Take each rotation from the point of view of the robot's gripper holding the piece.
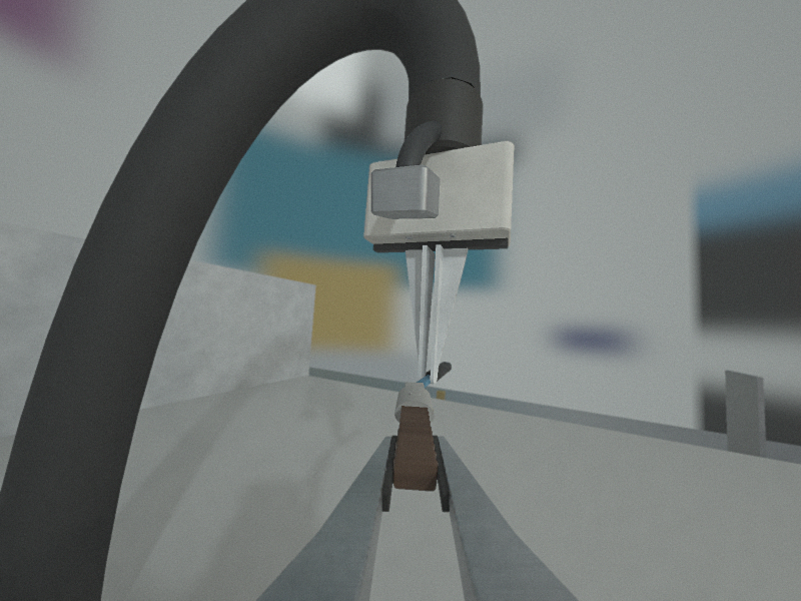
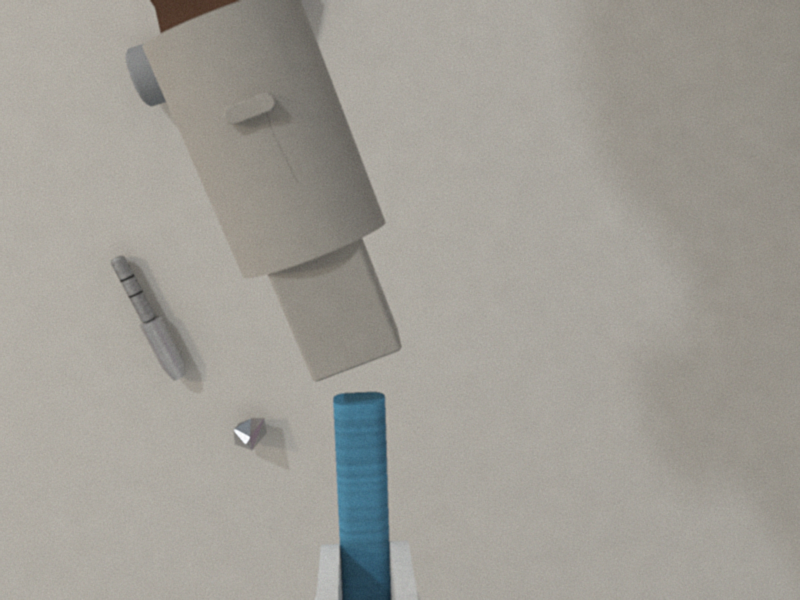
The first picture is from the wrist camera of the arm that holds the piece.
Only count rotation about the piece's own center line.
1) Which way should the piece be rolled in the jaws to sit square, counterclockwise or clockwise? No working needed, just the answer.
Counterclockwise
